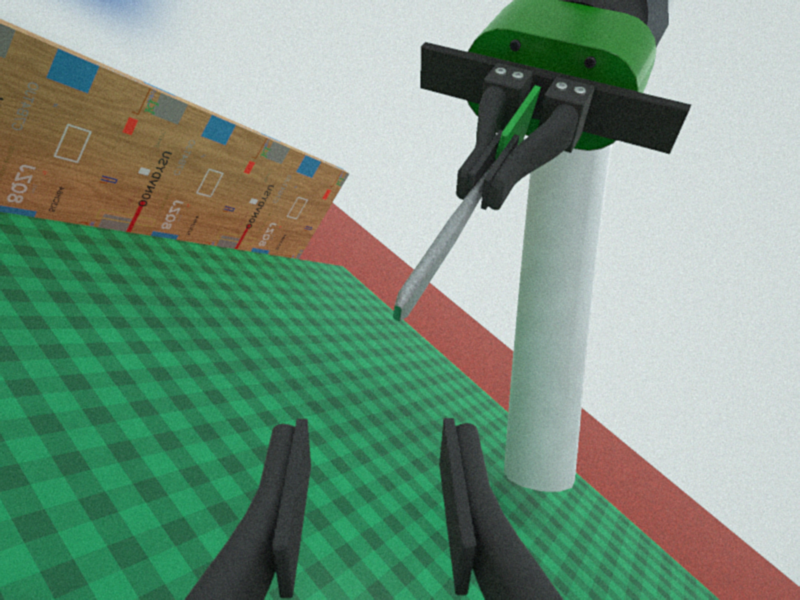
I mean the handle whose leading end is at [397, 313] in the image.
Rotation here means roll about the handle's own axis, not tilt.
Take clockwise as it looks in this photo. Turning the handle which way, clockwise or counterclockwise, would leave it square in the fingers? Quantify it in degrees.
Counterclockwise, 6°
